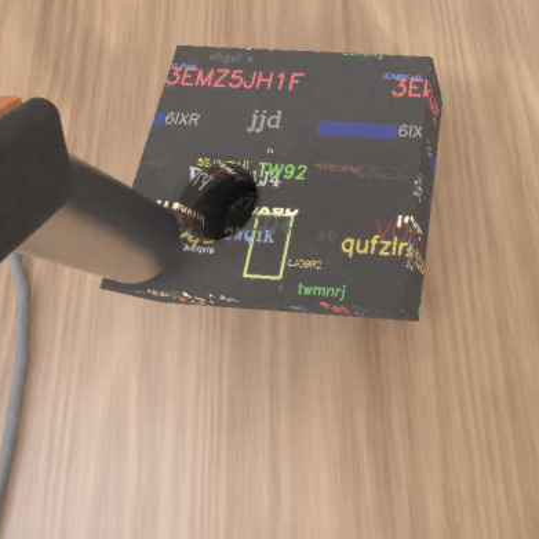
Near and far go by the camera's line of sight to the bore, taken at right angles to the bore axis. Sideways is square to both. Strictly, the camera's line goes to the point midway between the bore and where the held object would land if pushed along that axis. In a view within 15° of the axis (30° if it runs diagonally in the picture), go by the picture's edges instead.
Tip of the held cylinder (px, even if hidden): x=144, y=243
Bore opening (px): x=215, y=199
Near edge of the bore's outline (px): x=249, y=214
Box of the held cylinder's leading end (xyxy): [114, 214, 174, 274]
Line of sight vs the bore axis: 28°
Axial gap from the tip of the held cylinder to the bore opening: 3 mm
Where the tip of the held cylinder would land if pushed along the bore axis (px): x=151, y=246

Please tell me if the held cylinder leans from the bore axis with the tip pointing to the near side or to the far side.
Far side

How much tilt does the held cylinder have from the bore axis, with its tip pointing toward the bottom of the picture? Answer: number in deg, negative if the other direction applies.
+1

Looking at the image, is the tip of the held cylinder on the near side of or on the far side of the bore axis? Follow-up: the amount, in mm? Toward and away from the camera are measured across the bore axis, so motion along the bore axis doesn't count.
6 mm to the far side

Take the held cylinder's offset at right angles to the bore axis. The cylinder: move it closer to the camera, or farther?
Closer
